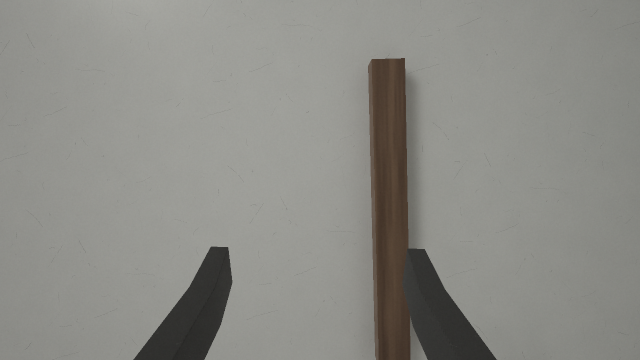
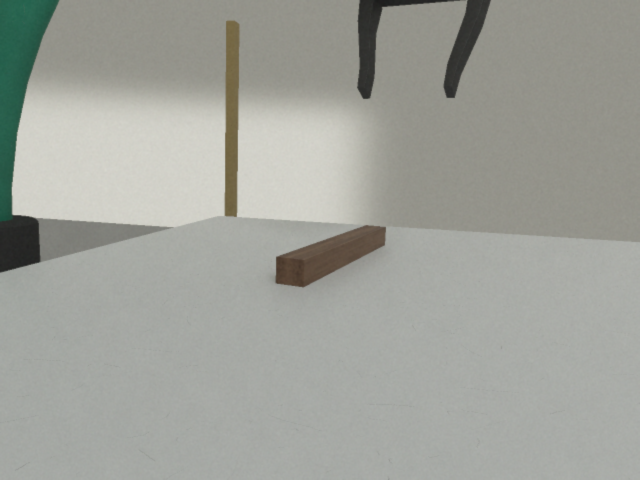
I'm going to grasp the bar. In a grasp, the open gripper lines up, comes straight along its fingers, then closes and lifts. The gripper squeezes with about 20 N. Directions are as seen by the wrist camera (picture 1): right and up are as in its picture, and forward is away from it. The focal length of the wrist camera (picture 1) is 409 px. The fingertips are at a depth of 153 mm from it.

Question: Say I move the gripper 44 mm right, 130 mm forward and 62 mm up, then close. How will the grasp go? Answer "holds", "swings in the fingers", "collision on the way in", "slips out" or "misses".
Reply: holds
